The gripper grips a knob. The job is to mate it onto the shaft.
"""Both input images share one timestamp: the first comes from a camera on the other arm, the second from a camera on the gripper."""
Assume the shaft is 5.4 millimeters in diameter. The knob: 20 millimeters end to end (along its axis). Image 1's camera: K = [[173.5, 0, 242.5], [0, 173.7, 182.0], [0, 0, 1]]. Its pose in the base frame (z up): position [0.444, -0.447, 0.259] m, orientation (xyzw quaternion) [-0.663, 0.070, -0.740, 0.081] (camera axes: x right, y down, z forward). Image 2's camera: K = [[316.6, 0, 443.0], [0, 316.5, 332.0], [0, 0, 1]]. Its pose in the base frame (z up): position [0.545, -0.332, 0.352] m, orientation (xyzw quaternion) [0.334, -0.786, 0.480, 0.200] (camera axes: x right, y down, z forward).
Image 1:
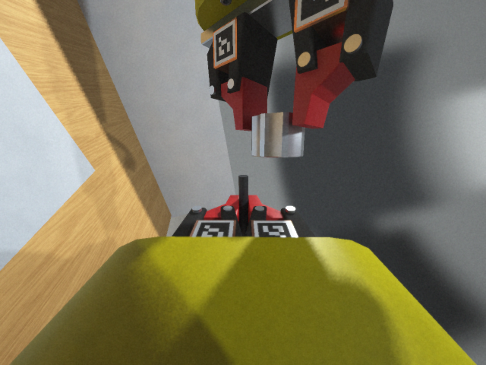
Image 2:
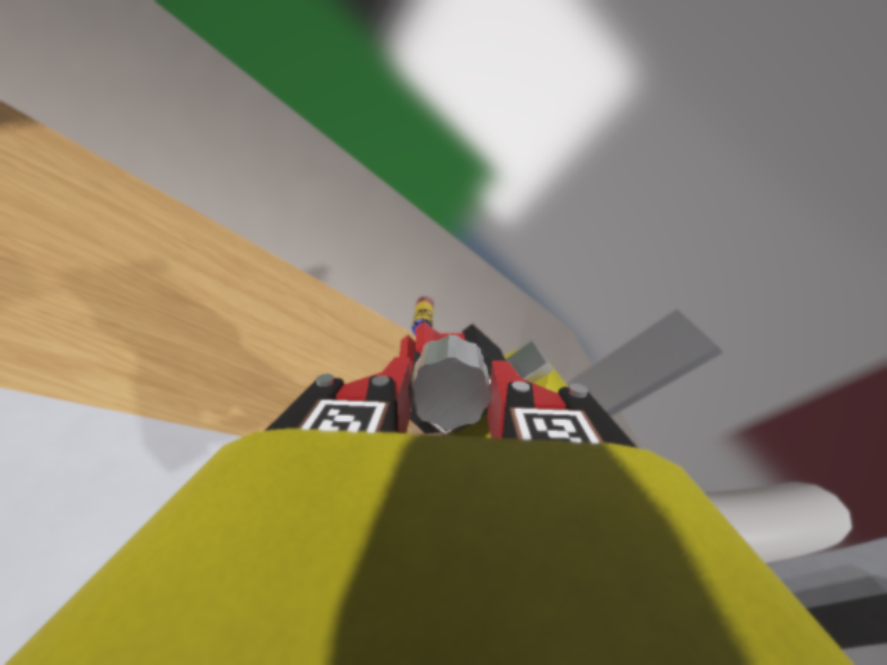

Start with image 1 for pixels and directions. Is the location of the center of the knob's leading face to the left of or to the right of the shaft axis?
Right

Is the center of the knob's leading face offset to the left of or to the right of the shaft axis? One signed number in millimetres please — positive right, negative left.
+18.1

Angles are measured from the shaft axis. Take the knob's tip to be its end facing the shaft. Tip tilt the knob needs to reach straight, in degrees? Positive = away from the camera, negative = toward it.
+5°

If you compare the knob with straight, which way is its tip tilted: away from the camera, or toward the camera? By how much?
Toward the camera, 5 degrees
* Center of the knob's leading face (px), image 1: (277,155)
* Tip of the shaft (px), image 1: (243,176)
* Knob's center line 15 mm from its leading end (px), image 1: (278,126)
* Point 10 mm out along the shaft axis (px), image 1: (243,158)
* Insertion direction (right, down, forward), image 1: [0.01, 0.95, 0.30]
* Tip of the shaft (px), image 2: (417,377)
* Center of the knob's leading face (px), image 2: (450,367)
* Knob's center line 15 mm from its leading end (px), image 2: (450,387)
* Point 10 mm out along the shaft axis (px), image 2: (415,390)
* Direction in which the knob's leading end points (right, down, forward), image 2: [0.04, -0.36, 0.93]
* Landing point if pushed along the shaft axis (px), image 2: (449,353)
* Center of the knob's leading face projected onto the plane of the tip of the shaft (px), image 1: (276,175)
